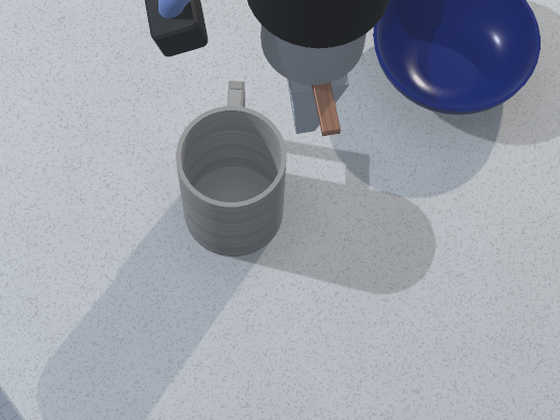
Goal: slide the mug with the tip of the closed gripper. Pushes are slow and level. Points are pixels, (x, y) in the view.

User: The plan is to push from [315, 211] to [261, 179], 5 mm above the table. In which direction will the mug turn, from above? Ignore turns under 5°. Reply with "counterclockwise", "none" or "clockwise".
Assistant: counterclockwise
